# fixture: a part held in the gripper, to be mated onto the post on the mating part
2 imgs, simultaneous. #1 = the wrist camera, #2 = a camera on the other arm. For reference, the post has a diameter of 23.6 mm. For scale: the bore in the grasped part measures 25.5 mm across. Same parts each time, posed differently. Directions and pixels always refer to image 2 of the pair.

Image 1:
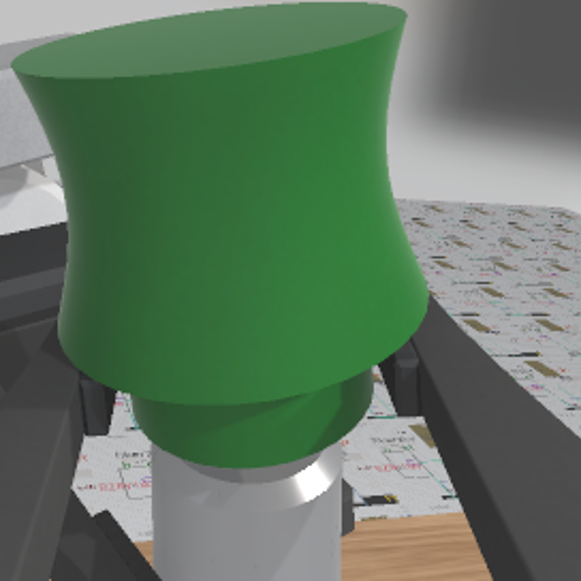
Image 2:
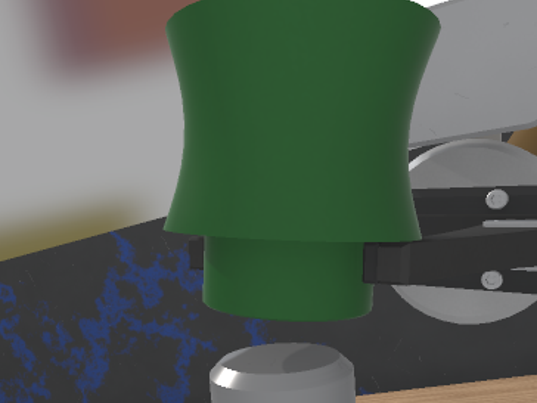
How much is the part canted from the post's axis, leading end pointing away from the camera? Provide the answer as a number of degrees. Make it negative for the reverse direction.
2
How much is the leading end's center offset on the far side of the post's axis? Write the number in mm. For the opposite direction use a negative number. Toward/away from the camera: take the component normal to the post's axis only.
4
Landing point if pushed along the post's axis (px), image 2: [289, 351]
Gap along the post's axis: 8 mm

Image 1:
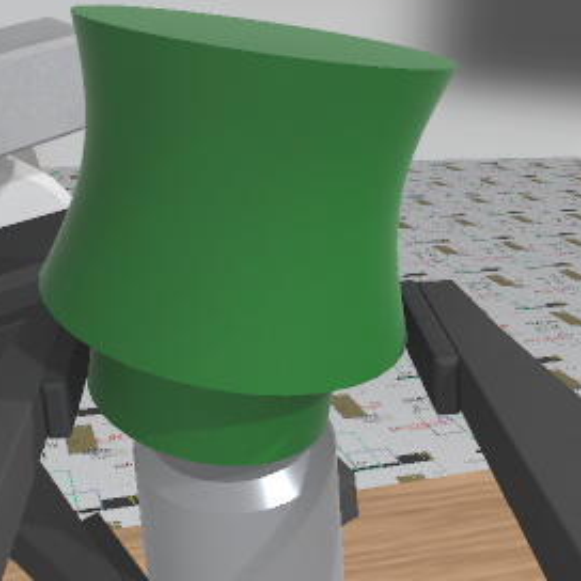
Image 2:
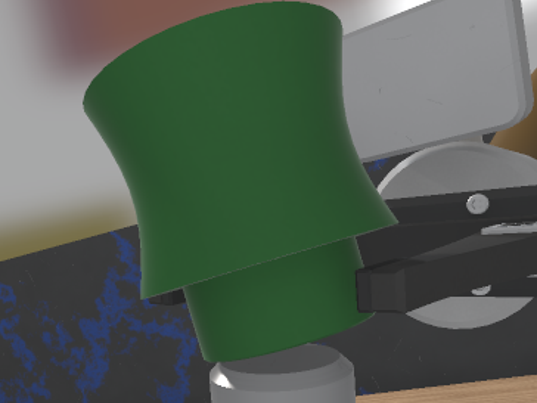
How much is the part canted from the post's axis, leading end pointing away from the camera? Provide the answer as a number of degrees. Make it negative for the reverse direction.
-5
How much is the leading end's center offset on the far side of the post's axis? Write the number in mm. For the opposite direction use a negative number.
-2
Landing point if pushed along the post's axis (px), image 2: [290, 359]
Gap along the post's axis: 4 mm
